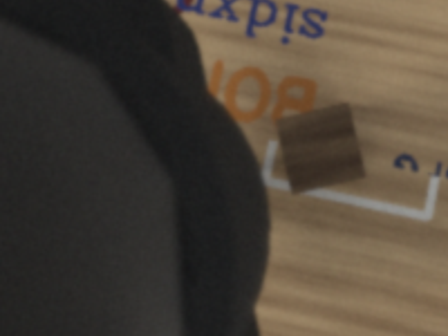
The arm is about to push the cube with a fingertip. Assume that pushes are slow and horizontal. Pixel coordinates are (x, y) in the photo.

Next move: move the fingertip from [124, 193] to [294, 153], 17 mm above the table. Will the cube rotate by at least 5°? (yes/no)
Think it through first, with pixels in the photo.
In the photo, it goes mostly right.
The center of mass is at [320, 149].
The push's line passes through the center of mass.
Pushing right, through the center of mass, slides it with almost no turn.
Answer: no
